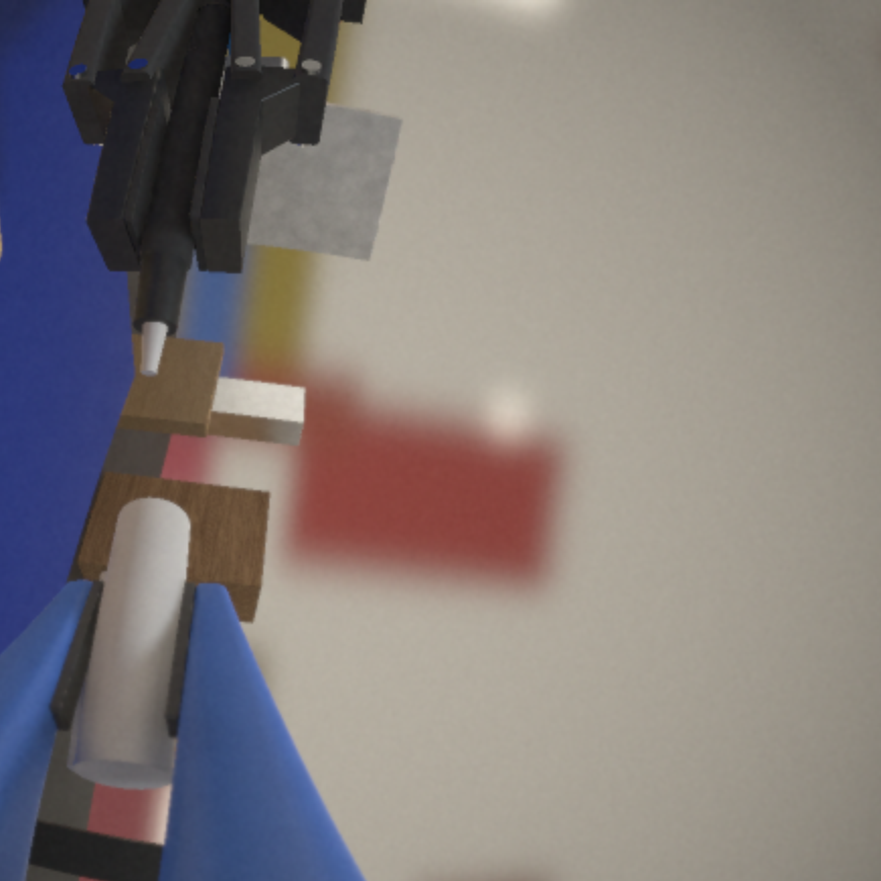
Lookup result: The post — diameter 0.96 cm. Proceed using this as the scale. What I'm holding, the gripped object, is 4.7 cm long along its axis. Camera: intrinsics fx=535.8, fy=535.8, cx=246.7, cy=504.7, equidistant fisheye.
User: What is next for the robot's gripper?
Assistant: Tilt the gripped object's rear end 3° right and 39° away from the camera, pivoting on its leading end. Move the gripped object 0.004 m left and 0.004 m toward the camera. Then guide it straight on.
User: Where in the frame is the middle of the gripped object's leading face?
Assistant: [154, 522]
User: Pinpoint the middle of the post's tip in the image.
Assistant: [148, 372]
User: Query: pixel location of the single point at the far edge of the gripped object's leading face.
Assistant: [149, 546]
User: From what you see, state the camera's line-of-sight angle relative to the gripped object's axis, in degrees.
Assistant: 47
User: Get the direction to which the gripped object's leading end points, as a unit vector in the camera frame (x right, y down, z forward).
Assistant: [-0.01, -0.70, 0.72]
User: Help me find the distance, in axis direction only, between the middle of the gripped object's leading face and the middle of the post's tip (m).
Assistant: 0.027
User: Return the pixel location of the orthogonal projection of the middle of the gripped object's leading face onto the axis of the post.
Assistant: [131, 519]
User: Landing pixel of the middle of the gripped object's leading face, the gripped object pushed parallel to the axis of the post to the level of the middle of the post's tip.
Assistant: [168, 382]
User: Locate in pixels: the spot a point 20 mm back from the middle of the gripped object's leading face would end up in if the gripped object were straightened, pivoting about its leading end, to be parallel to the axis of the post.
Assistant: [145, 631]
